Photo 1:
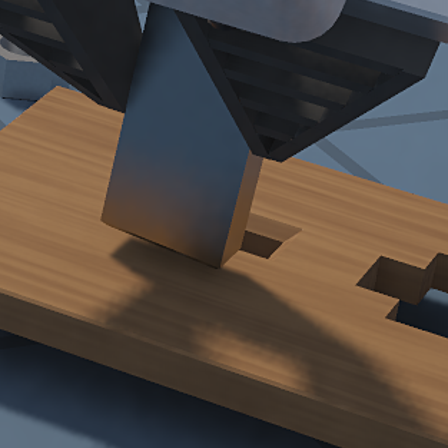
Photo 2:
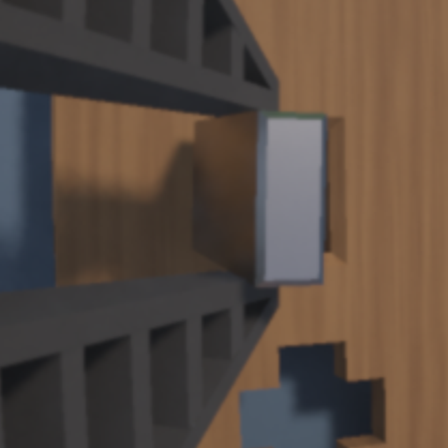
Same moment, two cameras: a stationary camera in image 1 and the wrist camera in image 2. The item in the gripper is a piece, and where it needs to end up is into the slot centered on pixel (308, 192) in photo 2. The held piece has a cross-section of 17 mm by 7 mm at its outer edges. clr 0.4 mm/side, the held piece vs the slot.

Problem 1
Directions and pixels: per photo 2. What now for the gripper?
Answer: Tilt the piece's back end 4° toward the top of the picture, pivoting on its tip. Move the piece 1.9 mm toward the bottom of the picture and 13.8 mm further from the camera. Then slide it straight in.
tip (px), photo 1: (169, 239)
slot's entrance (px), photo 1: (213, 220)
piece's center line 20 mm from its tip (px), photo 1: (201, 103)
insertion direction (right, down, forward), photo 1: [-0.08, 0.90, 0.43]
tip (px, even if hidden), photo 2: (216, 185)
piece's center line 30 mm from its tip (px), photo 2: (279, 197)
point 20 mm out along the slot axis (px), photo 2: (360, 189)
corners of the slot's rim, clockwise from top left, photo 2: (281, 129), (332, 129), (335, 253), (284, 255)
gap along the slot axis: 2.6 mm
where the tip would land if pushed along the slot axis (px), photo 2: (212, 185)
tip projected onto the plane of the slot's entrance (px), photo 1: (166, 257)
